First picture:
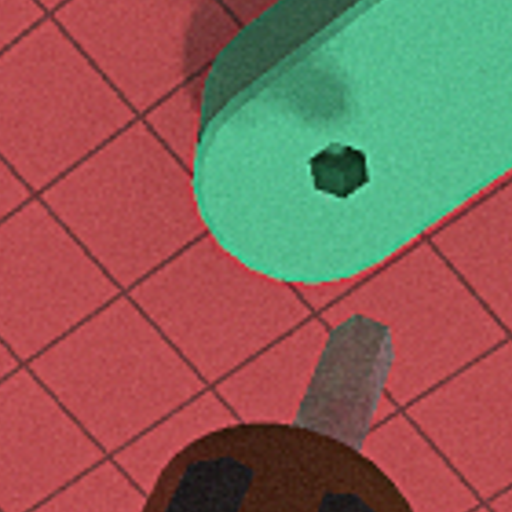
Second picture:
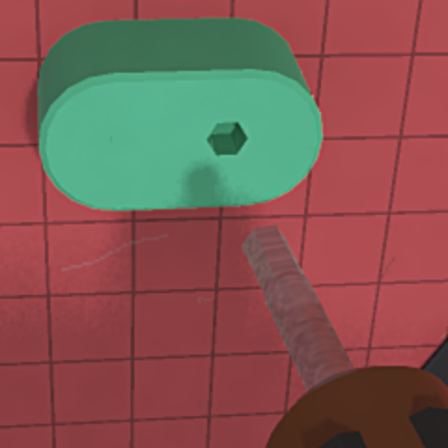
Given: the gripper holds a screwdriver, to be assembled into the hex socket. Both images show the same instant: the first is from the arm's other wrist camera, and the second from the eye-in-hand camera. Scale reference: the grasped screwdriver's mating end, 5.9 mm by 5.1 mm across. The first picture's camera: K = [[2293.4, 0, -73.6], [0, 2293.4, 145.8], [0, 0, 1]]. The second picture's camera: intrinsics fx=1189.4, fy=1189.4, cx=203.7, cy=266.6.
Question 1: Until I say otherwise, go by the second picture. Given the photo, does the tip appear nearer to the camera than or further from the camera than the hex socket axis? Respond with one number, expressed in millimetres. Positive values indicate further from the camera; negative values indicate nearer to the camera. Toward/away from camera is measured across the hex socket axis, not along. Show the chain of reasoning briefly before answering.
The second picture: tip at (262, 240), hex socket at (227, 139)
The first picture: tip at (363, 341), hex socket at (339, 170)
Let g be the gap along the axis, d the offset away from the second picture's camera, and s the offset to the right in the second picture
s ≈ 0.6 mm
In the second picture it looks 13.5 mm out along the axis: 0.48 g + 0.88 d = 13.5
In the first picture it looks 15.0 mm out along the axis: 0.39 g - 0.52 d + 0.76 s = 15.0
Solving: g = 33.4 mm, d = -2.9 mm
So: -2.9
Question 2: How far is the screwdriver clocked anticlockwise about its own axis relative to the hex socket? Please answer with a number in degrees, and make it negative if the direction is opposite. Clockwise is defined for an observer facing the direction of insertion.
2
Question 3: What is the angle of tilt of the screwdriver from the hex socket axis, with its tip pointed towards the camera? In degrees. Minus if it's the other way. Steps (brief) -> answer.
If it were straight, the screwdriver would be seen about 34° from end-on
It's seen about 43° from end-on
Its back end leans 43 - 34 = 9° further from the camera, so its tip points nearer to the camera
So: 9
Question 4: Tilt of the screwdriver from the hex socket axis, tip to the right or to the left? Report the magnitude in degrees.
6 deg left
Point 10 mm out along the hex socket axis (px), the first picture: (339, 211)
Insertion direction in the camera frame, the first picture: [0.16, -0.39, 0.91]
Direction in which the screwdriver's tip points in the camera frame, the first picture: [0.34, -0.38, 0.86]
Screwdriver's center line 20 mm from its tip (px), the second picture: (315, 348)
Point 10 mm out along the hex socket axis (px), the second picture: (236, 171)
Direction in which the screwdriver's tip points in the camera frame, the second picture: [-0.27, -0.63, 0.73]
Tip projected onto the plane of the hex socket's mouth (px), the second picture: (226, 121)
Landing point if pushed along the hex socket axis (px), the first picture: (359, 189)
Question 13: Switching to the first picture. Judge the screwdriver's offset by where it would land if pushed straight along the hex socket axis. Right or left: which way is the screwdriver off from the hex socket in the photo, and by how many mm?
Right, 2.0 mm
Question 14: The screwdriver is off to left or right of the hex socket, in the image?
Right
